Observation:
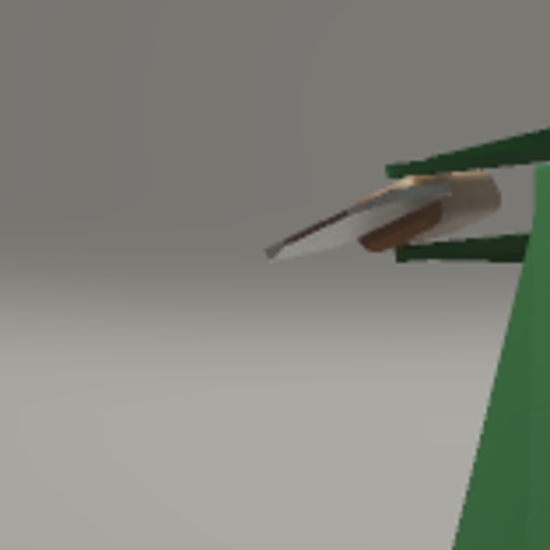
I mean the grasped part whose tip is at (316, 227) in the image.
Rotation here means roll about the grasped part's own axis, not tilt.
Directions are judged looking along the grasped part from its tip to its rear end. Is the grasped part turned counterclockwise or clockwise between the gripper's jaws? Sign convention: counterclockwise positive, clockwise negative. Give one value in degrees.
19
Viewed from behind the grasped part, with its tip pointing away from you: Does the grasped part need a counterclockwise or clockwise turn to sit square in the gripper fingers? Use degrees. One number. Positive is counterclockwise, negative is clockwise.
19
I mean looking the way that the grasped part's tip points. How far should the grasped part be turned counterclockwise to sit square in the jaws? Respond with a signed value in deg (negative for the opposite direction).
19
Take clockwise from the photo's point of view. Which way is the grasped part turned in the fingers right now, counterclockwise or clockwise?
Counterclockwise
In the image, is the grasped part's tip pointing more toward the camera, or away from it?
Toward
